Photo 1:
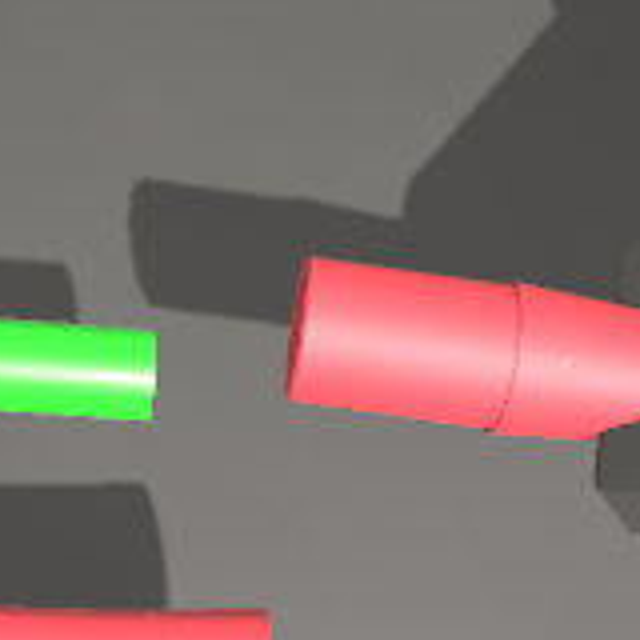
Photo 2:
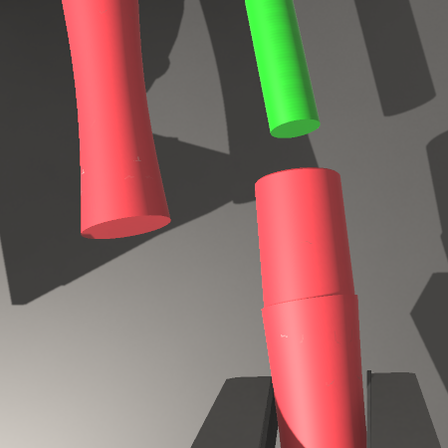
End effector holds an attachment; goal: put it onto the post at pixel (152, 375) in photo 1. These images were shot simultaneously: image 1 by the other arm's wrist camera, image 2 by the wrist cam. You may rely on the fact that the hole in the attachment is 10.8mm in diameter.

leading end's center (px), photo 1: [296, 327]
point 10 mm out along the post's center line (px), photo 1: [242, 382]
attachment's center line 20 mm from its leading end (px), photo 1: [489, 355]
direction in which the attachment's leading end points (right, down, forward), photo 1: [-0.99, -0.14, 0.00]
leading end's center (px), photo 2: [297, 179]
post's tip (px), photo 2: [295, 128]
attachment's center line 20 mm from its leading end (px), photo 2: [309, 295]
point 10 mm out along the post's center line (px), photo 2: [305, 175]
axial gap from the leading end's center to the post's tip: 13.8 mm
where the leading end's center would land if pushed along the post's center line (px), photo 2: [283, 108]
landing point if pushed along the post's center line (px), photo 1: [162, 317]
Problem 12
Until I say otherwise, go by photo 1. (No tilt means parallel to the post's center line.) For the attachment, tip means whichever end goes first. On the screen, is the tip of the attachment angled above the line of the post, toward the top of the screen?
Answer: Yes
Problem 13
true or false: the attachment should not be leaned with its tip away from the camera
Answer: true
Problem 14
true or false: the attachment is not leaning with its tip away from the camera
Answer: false
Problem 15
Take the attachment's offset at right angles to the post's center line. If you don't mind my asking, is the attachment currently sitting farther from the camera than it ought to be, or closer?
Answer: closer
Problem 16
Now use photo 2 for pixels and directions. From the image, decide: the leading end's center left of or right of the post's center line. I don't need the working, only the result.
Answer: left
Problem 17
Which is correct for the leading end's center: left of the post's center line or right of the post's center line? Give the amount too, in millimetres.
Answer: 1.5 mm left
